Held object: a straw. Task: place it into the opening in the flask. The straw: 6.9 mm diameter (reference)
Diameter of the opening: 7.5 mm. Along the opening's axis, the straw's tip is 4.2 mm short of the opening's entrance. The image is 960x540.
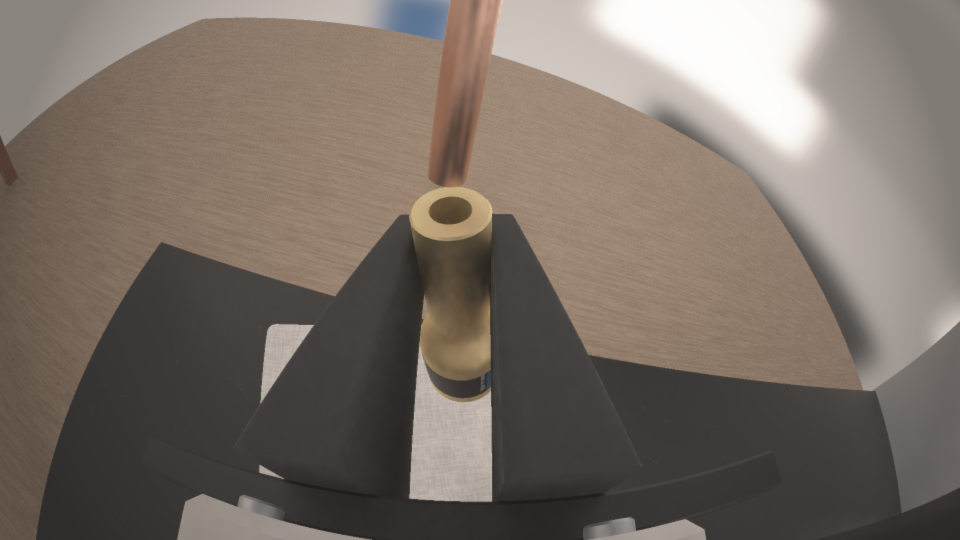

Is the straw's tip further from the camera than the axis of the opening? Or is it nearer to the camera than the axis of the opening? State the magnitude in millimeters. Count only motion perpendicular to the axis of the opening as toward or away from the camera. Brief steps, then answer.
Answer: Leading end at [447, 176], opening at [450, 209]
Gap along the axis ≈ 4.2 mm
Pushed straight in, it lands at [448, 195]
Its miss has a component of 14.7 px further from the camera
Scale that way ≈ 3.5 px/mm
Offset = 14.7 / 3.5 = 4.2 mm
=> further, 4.2 mm
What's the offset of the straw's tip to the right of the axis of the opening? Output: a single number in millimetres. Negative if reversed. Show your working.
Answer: Leading end at [447, 176], opening at [450, 209]
Gap along the axis ≈ 4.2 mm
Pushed straight in, it lands at [448, 195]
Its miss has a component of 0.6 px to the left
Scale that way ≈ 5.68 px/mm
Offset = 0.6 / 5.68 = 0.1 mm
=> -0.1
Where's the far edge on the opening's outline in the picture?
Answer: [449, 196]
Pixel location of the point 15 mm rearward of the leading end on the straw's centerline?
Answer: [459, 95]
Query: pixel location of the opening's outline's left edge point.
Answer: [428, 211]
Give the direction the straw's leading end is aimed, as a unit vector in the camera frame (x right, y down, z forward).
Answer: [-0.17, 0.66, 0.73]
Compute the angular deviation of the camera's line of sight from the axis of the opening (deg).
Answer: 50°
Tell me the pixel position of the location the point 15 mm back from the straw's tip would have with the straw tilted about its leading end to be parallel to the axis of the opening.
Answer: [442, 95]
